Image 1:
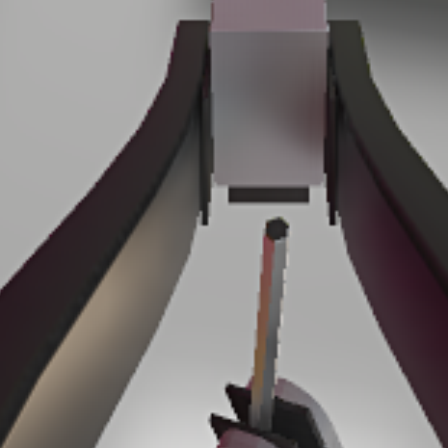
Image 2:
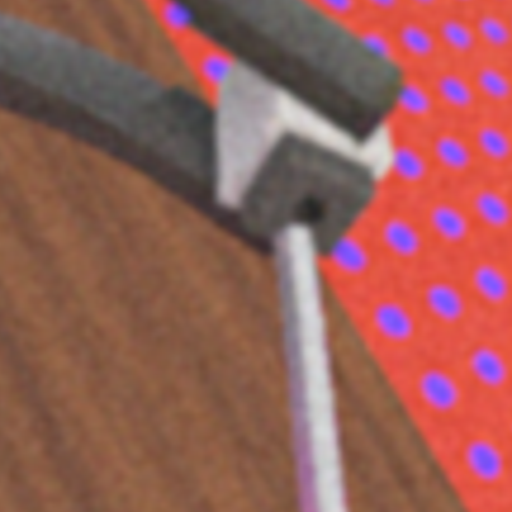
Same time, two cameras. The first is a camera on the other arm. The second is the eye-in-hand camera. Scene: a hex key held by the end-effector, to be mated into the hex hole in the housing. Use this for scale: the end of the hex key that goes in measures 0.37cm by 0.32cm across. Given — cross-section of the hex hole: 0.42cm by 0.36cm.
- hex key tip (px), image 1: (277, 229)
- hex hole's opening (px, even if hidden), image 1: (268, 166)
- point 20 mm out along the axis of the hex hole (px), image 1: (268, 265)
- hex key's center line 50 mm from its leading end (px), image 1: (260, 426)
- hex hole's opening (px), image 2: (309, 211)
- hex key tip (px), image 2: (293, 239)
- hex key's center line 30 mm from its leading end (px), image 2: (321, 484)
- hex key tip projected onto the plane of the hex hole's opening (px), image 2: (289, 192)
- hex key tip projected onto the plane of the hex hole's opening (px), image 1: (277, 188)
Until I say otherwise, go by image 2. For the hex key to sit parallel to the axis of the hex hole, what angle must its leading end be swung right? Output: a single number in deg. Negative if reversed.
+1
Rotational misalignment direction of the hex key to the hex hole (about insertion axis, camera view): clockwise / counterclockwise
counterclockwise
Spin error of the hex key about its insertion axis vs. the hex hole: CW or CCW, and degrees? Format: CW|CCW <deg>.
CCW 11
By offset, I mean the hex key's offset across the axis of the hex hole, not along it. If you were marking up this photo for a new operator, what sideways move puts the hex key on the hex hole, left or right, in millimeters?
Right, 1.9 mm
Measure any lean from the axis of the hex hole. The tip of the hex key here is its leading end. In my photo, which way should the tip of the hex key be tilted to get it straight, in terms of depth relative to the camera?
Away from the camera
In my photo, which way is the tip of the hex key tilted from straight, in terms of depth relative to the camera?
Toward the camera
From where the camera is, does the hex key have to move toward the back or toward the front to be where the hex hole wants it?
back
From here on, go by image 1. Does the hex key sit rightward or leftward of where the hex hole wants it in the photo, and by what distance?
Rightward, 1.1 mm
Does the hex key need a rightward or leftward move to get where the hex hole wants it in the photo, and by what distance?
Leftward, 1.1 mm
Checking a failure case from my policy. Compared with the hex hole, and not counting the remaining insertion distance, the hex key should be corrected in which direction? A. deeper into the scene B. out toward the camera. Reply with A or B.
A
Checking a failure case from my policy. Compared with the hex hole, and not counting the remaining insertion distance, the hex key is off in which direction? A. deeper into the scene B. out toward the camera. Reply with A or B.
B
